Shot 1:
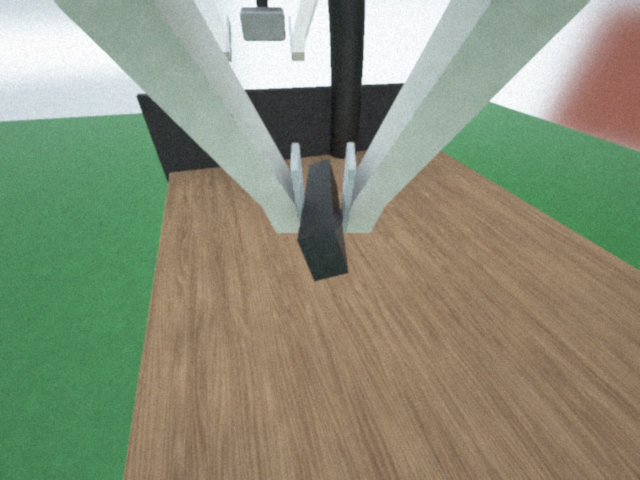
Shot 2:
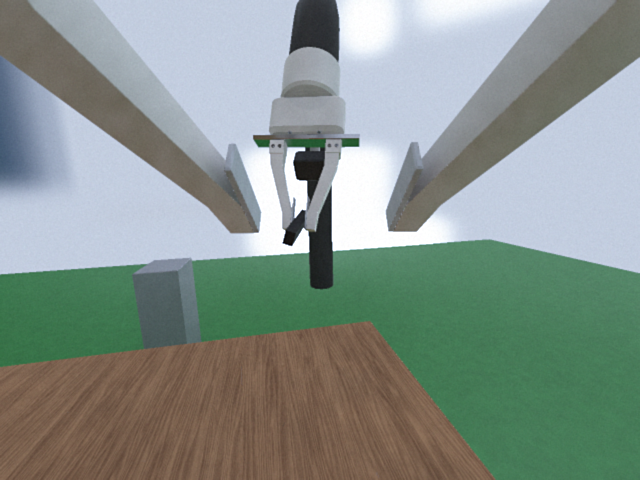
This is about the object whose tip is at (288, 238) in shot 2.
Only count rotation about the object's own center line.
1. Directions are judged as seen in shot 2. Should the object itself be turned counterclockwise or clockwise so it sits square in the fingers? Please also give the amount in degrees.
counterclockwise, 17°

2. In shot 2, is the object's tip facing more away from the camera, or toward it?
toward
